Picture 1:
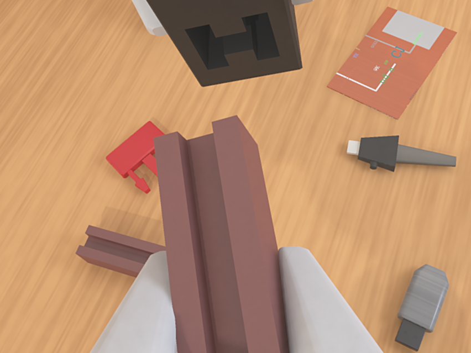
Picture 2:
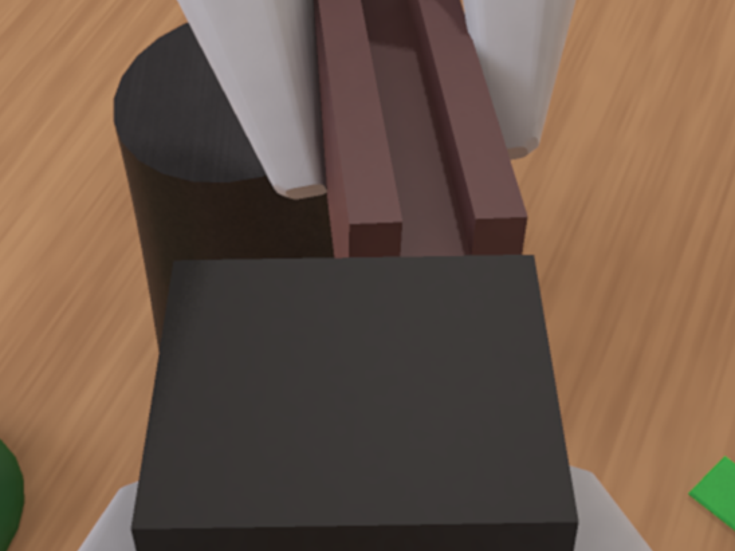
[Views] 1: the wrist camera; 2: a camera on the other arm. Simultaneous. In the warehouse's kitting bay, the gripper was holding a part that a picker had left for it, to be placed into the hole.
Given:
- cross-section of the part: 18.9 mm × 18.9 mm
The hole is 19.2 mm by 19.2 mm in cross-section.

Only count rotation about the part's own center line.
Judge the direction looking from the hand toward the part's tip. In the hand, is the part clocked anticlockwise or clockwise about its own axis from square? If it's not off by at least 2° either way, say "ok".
anticlockwise
